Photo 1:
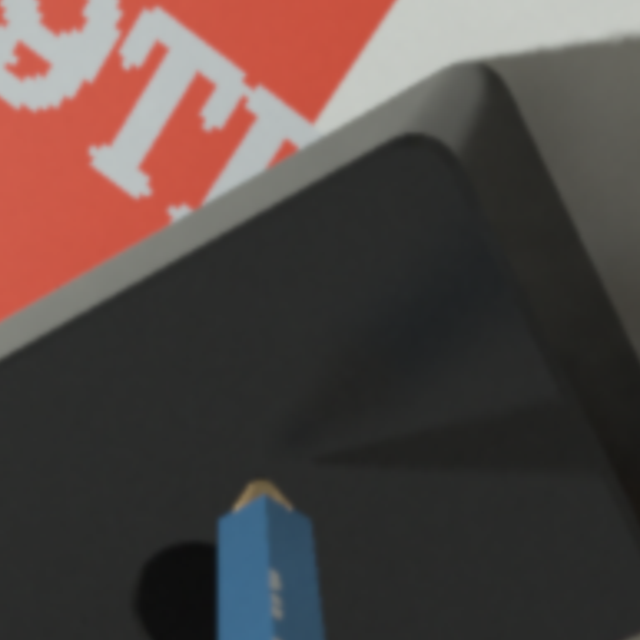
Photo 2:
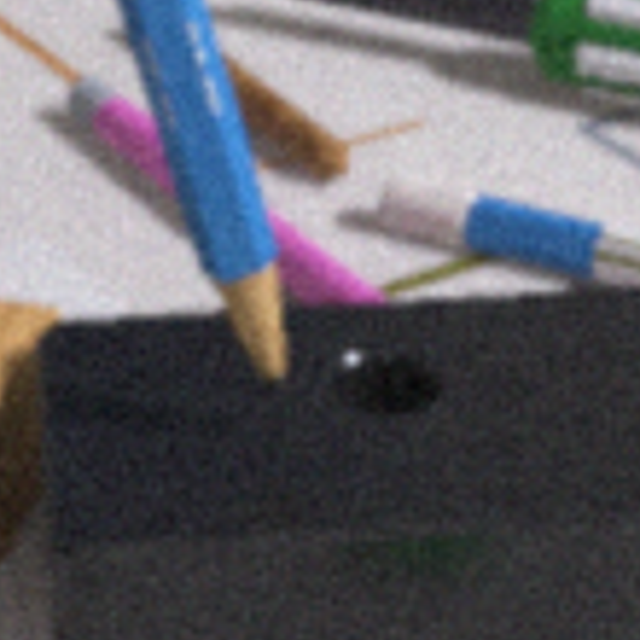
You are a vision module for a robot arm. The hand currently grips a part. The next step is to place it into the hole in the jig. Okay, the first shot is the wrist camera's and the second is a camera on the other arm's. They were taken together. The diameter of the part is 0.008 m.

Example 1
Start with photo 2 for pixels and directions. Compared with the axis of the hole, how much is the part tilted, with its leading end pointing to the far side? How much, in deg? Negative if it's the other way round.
-1
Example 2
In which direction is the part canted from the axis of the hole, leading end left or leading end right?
right
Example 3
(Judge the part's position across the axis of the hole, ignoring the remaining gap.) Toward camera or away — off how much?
10.4 mm toward the camera.
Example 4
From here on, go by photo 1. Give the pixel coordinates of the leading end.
(260,479)
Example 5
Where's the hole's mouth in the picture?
(200,608)
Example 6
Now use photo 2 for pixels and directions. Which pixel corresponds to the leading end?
(282,405)
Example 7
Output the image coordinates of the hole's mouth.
(384,382)
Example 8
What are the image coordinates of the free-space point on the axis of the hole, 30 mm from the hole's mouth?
(392,129)
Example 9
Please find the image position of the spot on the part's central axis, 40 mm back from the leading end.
(176,53)
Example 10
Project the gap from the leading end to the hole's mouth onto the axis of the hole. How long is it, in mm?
3.6 mm
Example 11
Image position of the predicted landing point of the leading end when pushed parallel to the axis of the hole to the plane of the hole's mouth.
(282,434)
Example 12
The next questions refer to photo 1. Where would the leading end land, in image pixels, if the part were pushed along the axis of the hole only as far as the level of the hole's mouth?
(269,464)
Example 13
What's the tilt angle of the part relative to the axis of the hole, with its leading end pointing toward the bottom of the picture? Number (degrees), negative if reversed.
5
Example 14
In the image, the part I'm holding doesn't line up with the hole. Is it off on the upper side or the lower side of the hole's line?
upper
